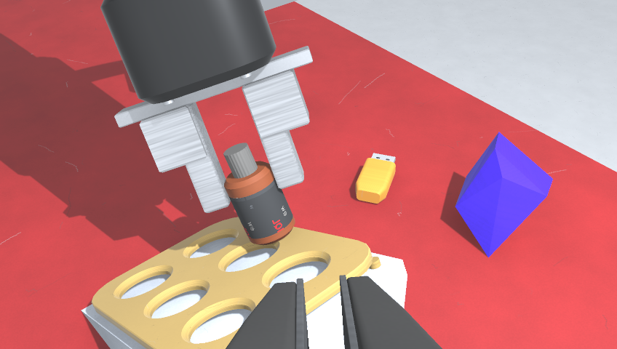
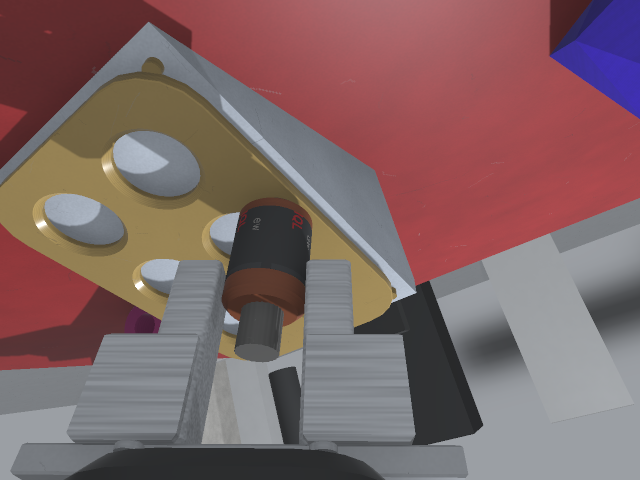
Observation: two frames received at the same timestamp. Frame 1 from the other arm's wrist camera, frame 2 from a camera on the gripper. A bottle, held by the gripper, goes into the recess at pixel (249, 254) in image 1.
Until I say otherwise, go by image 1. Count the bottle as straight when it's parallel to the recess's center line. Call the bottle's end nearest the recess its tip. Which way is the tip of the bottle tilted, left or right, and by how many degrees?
Right, 3 degrees
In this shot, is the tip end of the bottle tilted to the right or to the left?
It's tilted to the right.
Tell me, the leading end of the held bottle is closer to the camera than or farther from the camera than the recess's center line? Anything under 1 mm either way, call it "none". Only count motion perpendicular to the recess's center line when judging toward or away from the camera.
Farther
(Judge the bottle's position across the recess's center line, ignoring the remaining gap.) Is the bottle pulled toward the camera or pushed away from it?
pushed
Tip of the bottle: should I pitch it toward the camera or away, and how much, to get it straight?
Toward, 5°
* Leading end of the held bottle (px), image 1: (273, 233)
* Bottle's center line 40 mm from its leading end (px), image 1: (240, 160)
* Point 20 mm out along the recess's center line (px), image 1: (233, 215)
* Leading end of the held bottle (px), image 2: (276, 217)
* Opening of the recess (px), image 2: (245, 243)
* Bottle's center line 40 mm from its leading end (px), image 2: (259, 332)
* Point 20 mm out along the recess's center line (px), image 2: (237, 290)
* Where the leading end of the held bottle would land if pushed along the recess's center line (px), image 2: (276, 215)
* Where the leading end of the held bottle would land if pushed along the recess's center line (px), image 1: (274, 235)
